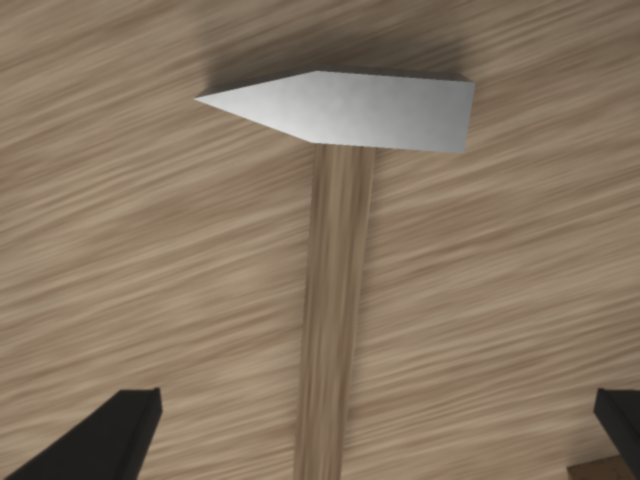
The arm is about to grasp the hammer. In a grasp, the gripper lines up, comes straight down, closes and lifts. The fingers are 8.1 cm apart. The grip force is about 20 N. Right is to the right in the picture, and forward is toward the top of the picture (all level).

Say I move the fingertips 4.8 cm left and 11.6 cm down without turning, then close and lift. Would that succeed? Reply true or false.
false

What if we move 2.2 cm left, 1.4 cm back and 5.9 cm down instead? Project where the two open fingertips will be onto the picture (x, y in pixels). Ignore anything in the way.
(140, 309) and (423, 309)
